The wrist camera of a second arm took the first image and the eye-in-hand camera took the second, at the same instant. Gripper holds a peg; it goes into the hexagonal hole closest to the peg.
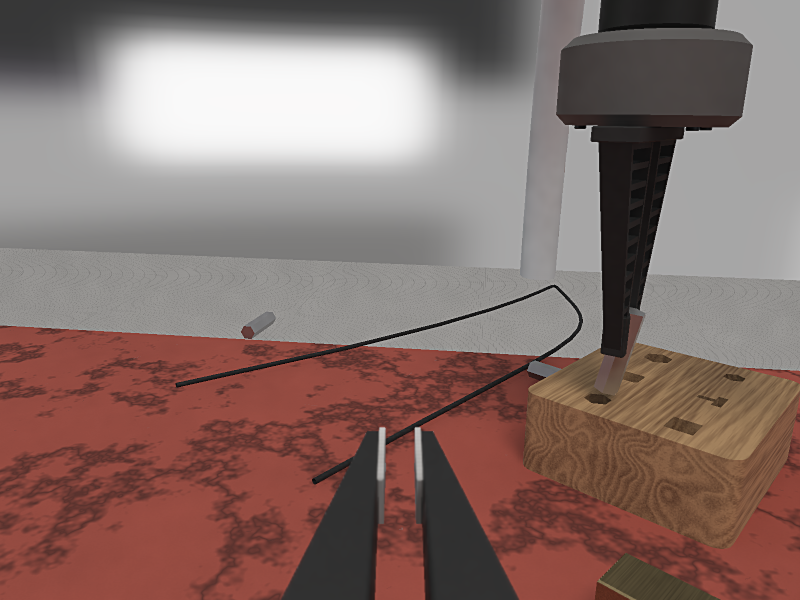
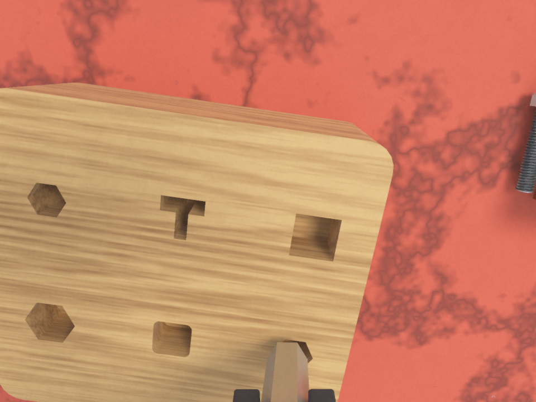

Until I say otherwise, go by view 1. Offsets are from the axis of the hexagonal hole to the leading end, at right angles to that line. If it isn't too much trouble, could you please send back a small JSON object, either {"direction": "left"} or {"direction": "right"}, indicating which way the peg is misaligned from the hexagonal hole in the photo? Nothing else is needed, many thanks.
{"direction": "right"}
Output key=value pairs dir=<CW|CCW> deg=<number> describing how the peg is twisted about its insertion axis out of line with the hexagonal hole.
dir=CCW deg=10
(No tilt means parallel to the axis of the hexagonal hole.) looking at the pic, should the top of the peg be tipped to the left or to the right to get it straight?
left
